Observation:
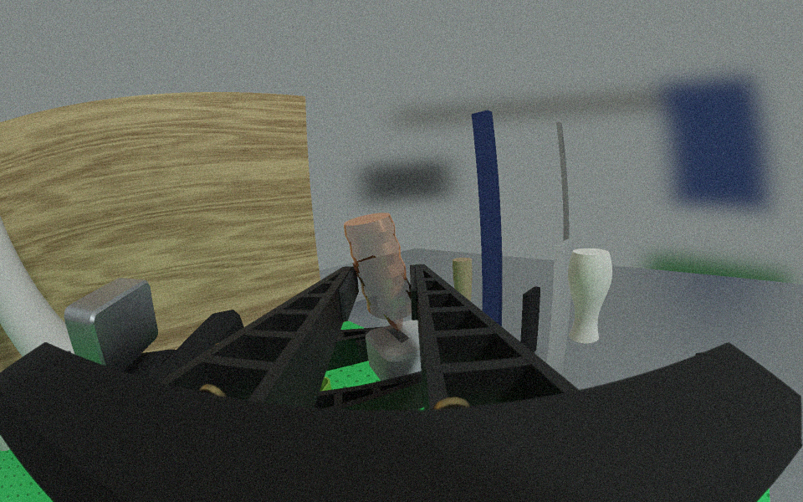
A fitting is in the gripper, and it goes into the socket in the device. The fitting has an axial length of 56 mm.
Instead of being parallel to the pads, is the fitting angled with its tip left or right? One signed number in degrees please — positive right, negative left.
11.7

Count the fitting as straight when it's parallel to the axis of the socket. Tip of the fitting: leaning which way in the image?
Right

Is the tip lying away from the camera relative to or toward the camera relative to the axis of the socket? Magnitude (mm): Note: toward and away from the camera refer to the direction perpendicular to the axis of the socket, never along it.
away, 7 mm

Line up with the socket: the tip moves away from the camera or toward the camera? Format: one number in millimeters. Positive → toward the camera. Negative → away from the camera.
7

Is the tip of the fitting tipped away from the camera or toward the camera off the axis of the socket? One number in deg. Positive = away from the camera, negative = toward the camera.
4.6

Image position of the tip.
[396, 326]

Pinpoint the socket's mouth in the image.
[398, 334]

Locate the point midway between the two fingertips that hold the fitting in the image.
[383, 278]

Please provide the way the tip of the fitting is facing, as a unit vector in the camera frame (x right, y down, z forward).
[0.24, 0.94, 0.26]

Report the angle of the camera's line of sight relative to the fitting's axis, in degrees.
62.0 deg

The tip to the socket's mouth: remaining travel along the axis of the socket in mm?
1 mm

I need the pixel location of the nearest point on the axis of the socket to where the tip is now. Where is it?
[398, 332]

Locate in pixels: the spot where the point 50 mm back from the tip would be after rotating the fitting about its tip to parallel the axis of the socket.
[387, 226]

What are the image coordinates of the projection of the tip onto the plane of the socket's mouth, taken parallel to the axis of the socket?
[396, 328]
